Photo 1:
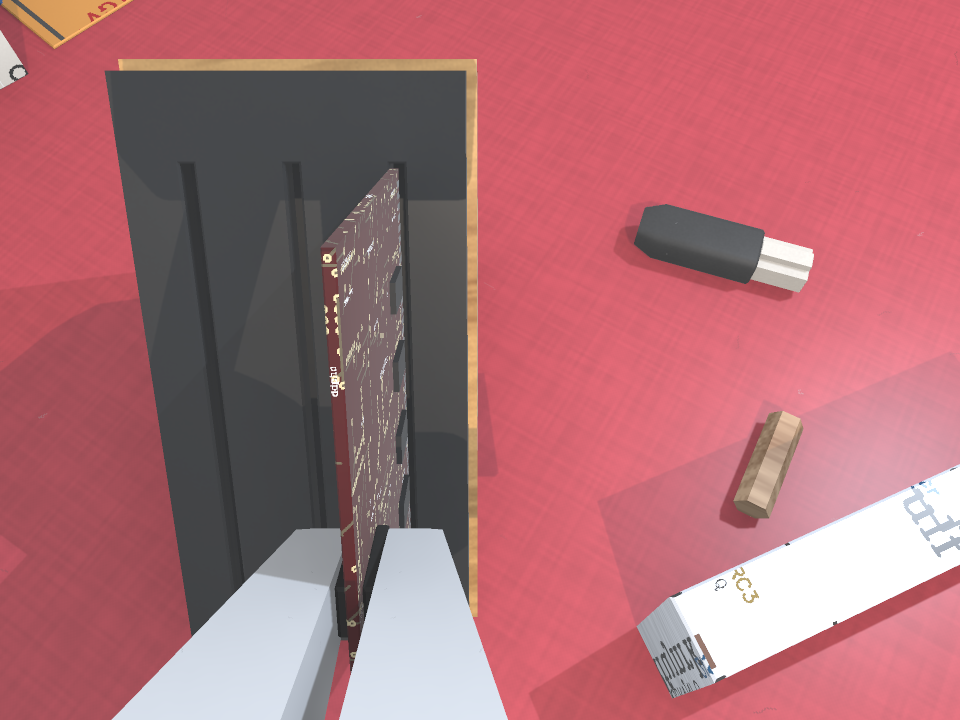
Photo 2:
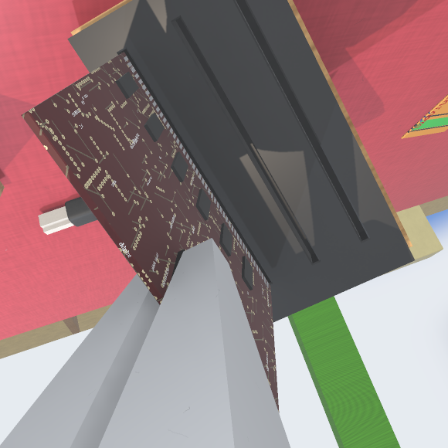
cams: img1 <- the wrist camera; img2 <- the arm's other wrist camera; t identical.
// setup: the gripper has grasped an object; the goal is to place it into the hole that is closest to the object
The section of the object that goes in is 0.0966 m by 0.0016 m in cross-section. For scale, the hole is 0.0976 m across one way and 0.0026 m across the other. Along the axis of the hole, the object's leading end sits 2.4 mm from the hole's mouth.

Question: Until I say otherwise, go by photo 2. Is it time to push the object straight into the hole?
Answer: Yes. It's lined up and straight, so push it straight in.
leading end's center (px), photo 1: (402, 409)
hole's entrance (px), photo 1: (405, 404)
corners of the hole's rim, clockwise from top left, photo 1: (390, 172), (404, 172), (417, 595), (406, 595)
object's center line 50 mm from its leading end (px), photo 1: (372, 549)
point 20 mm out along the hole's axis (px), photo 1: (395, 448)
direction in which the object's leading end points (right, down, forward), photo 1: [0.00, -0.35, 0.94]
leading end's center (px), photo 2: (202, 180)
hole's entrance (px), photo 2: (201, 178)
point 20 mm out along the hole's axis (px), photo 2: (195, 204)
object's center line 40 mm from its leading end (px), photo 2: (187, 242)
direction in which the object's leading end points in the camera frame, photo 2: [0.00, -0.35, 0.94]
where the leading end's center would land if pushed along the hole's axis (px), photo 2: (202, 177)
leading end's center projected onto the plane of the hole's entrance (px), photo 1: (404, 404)
